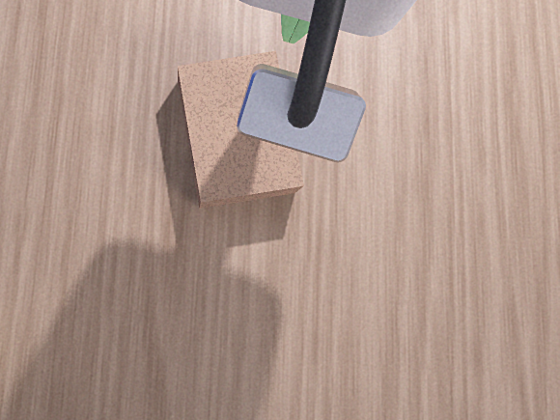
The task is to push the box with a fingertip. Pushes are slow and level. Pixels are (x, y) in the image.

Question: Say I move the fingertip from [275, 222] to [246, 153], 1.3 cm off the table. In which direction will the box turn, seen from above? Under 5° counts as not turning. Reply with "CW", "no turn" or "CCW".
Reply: no turn
